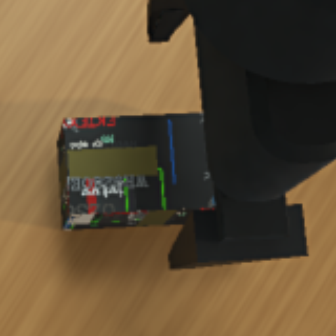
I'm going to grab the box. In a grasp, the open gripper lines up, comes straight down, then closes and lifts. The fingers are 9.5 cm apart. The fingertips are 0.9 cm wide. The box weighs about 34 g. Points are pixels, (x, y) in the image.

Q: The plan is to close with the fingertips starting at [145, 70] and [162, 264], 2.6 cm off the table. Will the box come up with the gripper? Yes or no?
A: Yes
